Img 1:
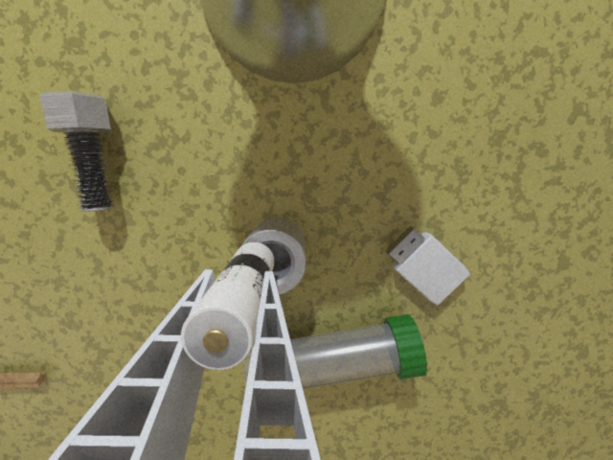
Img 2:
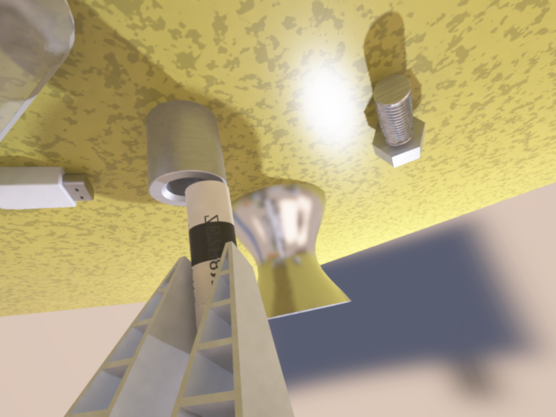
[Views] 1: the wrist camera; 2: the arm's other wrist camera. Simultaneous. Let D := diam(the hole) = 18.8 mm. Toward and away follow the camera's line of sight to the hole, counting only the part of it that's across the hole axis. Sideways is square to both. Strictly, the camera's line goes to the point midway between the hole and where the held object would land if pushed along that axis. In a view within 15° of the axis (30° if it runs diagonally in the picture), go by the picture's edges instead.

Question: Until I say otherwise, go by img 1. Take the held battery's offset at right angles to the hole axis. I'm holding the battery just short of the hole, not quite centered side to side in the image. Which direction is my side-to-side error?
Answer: Leftward.
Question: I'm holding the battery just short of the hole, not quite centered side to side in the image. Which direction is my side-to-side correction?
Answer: Rightward.
